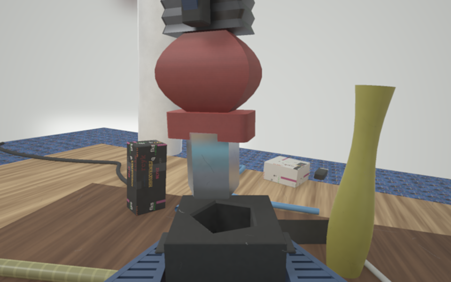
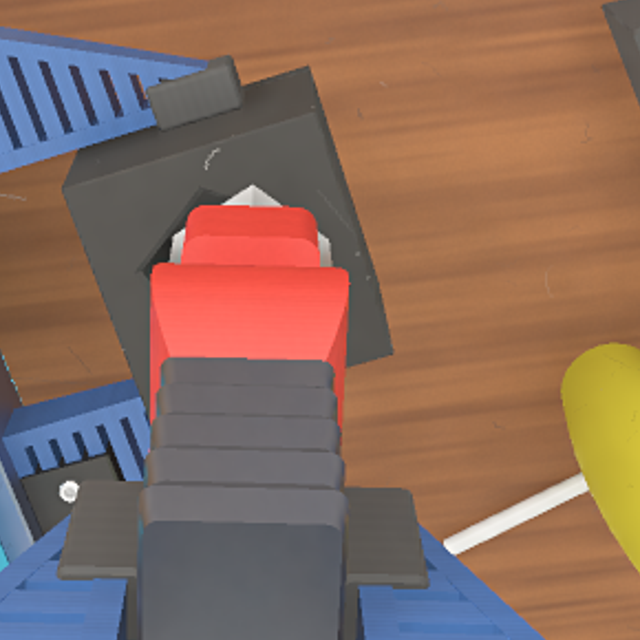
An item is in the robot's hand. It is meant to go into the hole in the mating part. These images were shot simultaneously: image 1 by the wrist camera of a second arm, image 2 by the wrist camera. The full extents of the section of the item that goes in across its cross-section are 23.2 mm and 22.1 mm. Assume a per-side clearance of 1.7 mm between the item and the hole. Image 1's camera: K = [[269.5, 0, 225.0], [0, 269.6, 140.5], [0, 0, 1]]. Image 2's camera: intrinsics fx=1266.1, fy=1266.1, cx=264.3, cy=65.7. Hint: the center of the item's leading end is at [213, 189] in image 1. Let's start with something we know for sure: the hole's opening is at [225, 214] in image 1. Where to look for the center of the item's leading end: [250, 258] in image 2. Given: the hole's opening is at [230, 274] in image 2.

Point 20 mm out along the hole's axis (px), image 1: [225, 170]
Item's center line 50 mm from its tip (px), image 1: [210, 72]
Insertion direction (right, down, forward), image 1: [0.00, 0.98, 0.21]
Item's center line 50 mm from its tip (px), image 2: [245, 430]
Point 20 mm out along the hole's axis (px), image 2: [227, 331]
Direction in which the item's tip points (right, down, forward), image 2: [0.00, -0.24, 0.97]
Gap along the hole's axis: 9 mm
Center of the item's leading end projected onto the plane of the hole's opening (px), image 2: [251, 234]
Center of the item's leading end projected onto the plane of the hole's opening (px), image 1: [213, 209]

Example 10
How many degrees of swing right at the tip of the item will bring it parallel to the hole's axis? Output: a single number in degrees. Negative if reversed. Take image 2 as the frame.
0

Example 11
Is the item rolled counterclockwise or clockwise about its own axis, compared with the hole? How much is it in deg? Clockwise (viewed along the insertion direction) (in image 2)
Clockwise, 19°

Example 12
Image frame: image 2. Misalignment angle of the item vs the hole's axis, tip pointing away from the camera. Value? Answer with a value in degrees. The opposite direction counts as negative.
1

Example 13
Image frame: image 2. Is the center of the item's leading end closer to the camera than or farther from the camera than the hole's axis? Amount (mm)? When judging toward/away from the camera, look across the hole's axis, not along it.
Closer, 7 mm

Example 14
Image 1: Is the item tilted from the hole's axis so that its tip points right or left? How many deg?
Right, 1°

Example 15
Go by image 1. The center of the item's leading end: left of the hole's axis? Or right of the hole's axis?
Left

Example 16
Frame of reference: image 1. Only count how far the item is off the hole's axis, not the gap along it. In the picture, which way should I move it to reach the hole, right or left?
right
